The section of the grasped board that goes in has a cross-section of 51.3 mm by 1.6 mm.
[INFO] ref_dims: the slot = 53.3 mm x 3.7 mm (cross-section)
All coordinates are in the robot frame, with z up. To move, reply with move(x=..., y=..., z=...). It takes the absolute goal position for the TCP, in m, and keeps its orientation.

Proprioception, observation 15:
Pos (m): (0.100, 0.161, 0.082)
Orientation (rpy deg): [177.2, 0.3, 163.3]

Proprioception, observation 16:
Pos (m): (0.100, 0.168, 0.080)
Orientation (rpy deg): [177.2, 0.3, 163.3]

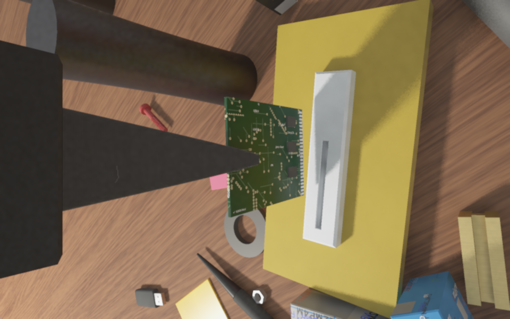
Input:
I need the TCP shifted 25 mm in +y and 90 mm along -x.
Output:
move(x=0.010, y=0.193, z=0.080)
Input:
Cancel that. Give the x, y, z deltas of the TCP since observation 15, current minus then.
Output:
(0.000, 0.007, -0.002)
